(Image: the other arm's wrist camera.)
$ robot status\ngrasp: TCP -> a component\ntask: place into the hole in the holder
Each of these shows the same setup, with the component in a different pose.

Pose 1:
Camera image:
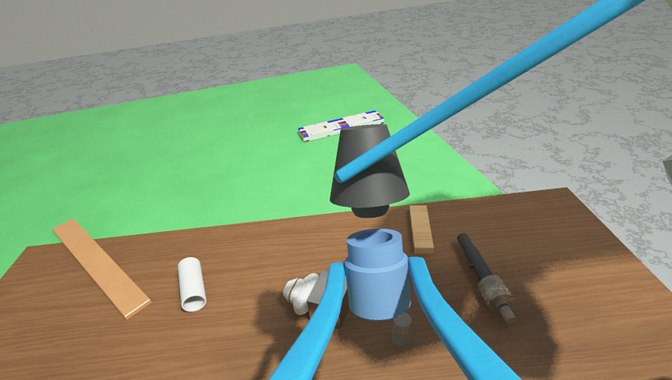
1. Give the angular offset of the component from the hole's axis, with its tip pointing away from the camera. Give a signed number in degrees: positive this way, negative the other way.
1

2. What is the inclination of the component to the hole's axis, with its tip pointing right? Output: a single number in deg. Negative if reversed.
0

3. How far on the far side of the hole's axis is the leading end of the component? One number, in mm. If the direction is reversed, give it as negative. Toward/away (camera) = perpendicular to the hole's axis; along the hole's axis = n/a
-2

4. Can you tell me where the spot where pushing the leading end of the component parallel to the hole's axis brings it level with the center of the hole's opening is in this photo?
(373, 239)

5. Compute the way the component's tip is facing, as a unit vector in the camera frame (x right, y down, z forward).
[0.10, 0.97, 0.23]

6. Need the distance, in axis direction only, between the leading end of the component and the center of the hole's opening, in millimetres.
10 mm

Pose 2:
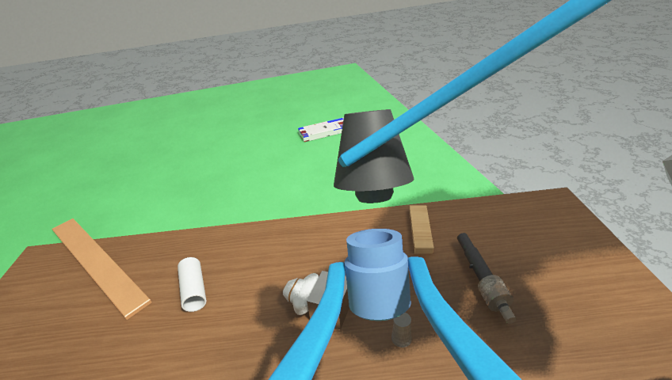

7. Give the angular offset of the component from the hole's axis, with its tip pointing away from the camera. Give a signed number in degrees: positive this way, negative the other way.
0

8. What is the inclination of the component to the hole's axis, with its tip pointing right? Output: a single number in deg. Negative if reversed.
0

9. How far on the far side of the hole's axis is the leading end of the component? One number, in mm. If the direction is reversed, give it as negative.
-2

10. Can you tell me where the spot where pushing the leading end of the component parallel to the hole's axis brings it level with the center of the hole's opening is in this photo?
(378, 238)

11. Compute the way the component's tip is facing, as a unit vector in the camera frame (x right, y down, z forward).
[0.10, 0.97, 0.21]

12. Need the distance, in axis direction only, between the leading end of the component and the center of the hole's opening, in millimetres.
14 mm
